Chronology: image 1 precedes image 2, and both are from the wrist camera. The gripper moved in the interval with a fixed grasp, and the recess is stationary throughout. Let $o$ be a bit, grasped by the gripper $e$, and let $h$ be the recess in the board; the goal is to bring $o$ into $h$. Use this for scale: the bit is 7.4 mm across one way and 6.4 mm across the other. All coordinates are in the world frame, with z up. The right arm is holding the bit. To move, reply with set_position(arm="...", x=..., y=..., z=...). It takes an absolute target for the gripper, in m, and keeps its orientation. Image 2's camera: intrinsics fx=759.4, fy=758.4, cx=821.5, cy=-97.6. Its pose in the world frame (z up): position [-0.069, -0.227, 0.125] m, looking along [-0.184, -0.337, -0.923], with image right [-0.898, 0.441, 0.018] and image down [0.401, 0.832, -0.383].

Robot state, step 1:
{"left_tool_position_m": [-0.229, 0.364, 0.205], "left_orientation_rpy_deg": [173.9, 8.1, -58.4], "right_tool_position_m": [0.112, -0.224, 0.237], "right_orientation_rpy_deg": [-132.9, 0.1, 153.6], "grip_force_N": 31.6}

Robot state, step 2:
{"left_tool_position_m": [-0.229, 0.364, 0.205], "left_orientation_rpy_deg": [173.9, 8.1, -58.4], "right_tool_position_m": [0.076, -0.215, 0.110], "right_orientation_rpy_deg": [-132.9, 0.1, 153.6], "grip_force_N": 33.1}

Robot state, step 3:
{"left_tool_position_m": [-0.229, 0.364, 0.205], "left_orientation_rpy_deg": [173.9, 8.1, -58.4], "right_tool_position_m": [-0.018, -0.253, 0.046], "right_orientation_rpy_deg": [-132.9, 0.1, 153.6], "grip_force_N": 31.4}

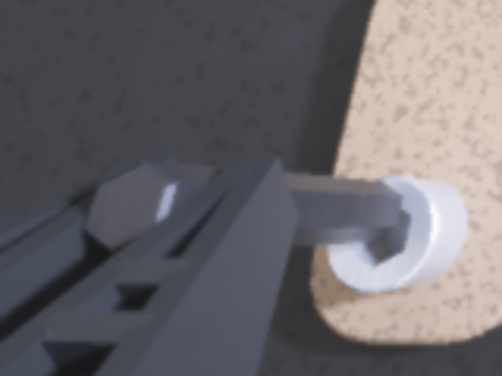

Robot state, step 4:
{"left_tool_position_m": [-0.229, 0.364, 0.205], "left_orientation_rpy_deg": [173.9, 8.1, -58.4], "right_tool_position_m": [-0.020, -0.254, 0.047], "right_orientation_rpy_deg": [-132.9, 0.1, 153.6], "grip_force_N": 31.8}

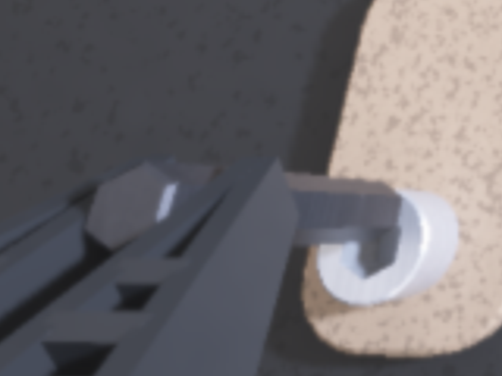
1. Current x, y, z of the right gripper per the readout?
[-0.020, -0.254, 0.047]
